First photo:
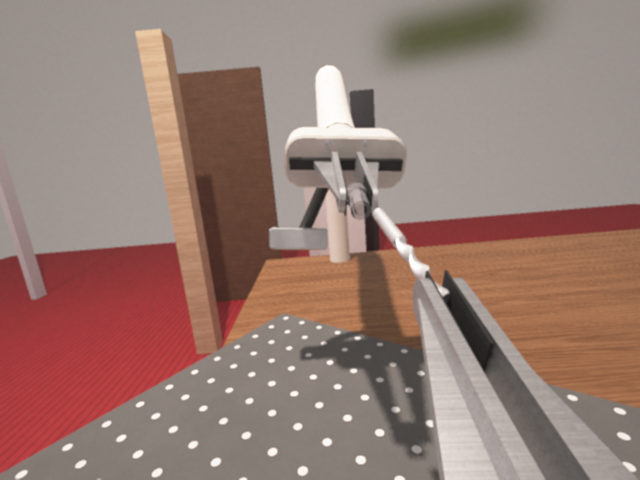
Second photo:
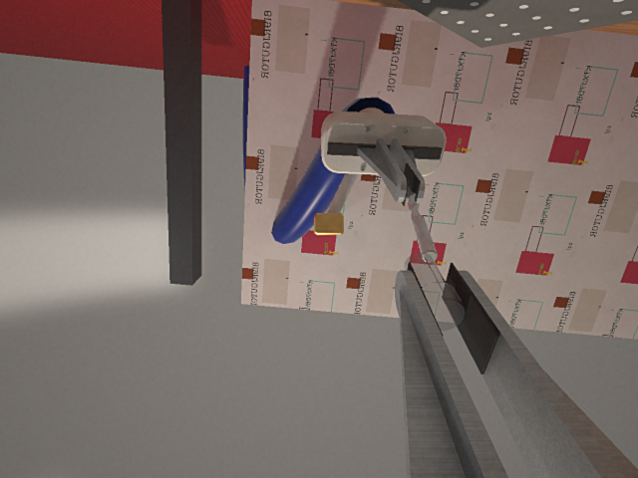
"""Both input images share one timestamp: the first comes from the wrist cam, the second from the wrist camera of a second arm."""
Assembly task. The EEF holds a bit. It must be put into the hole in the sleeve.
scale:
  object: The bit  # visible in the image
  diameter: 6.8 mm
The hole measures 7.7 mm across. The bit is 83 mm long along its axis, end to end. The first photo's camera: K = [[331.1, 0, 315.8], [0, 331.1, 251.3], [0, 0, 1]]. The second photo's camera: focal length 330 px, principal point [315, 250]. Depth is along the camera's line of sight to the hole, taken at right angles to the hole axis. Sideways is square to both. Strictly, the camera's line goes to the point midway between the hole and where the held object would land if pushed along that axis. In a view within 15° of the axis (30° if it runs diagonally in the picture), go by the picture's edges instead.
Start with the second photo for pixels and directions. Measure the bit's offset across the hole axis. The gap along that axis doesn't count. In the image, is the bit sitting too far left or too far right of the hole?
Right
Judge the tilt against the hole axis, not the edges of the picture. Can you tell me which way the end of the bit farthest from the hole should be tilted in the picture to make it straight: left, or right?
Left
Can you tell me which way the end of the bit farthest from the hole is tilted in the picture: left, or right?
Right
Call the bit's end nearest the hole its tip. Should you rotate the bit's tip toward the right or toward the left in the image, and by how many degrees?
Toward the right, 6°
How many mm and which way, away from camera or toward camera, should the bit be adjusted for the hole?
6.6 mm toward the camera.
